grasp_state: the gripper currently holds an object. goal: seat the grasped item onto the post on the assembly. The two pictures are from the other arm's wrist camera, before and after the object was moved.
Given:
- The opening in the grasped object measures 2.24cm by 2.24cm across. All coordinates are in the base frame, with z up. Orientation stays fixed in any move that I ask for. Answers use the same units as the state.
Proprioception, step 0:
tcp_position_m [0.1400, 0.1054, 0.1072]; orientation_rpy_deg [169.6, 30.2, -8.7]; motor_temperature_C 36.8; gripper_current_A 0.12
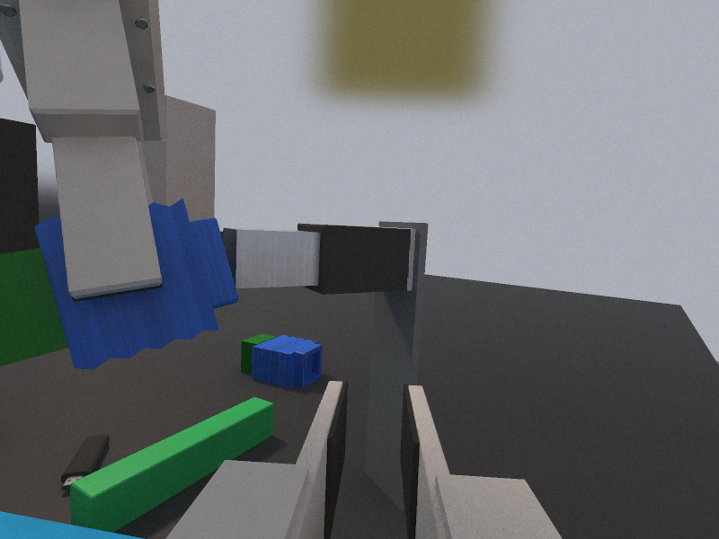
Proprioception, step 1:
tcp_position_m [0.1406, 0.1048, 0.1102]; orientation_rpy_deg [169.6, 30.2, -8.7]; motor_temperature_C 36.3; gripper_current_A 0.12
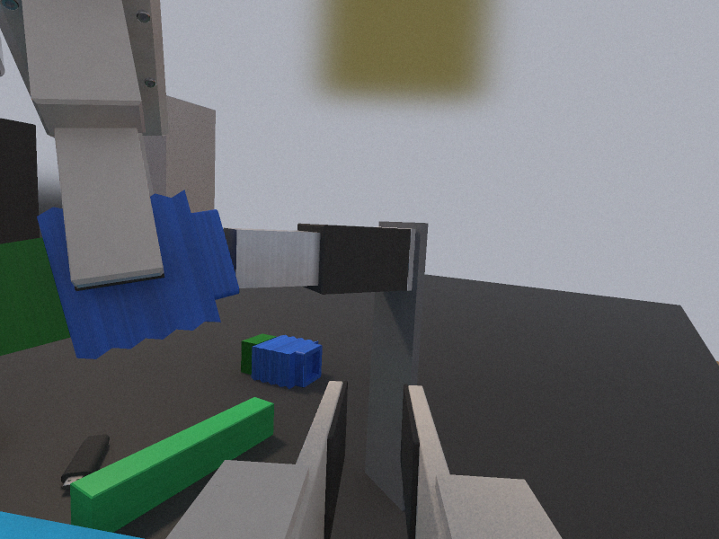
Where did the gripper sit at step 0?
[0.1400, 0.1054, 0.1072]
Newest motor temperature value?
36.3 C
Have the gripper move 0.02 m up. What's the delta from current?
[0.0000, 0.0000, 0.0200]
